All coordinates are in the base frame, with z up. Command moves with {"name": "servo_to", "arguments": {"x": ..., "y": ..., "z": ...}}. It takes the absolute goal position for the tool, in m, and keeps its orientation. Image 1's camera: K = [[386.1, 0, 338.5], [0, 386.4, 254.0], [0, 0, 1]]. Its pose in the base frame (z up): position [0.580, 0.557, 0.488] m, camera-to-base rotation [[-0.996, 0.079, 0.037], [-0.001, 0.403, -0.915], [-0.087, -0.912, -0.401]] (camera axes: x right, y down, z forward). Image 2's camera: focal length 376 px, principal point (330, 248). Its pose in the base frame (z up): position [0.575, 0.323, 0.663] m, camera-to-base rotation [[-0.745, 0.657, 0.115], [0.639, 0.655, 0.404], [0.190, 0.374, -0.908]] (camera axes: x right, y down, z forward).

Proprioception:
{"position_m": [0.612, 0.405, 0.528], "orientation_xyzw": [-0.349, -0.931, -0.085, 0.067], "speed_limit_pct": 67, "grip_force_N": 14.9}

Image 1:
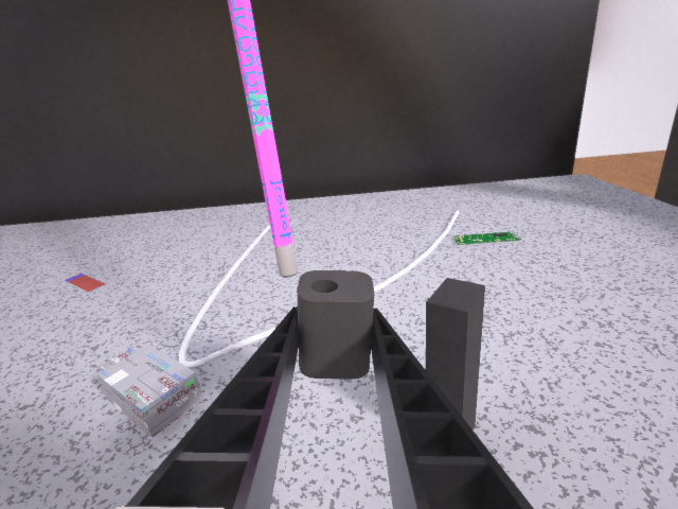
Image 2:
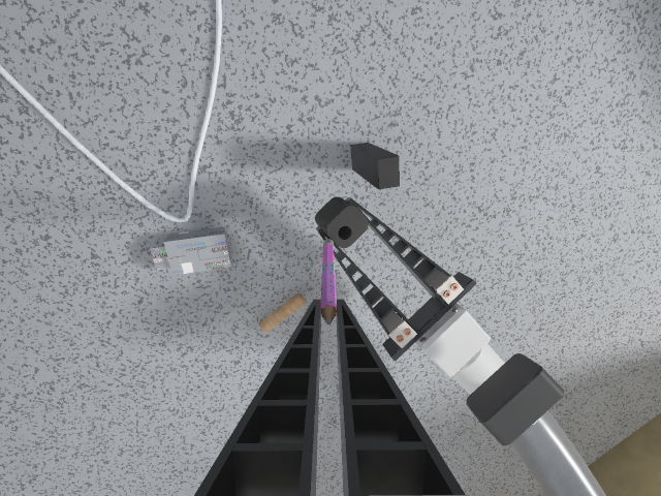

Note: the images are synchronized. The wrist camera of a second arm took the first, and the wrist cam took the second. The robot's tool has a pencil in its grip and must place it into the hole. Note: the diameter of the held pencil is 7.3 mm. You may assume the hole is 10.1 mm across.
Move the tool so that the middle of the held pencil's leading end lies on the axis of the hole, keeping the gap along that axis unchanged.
{"name": "servo_to", "arguments": {"x": 0.599, "y": 0.409, "z": 0.527}}
